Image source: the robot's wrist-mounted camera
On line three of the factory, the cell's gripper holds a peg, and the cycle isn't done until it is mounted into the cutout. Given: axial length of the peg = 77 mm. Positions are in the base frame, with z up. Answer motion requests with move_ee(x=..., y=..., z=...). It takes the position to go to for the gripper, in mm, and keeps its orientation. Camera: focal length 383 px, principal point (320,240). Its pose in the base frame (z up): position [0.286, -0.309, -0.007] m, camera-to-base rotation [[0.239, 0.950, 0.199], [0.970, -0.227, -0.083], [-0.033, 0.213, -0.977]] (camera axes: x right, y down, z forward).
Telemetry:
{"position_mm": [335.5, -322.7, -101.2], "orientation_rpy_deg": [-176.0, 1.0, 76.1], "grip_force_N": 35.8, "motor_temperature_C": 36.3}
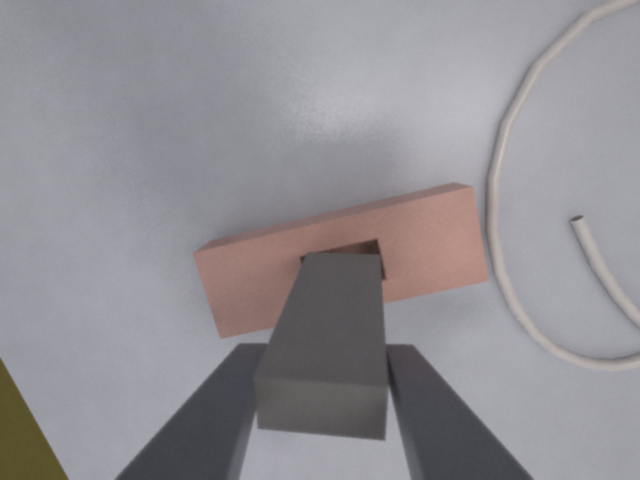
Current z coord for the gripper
-101.2 mm
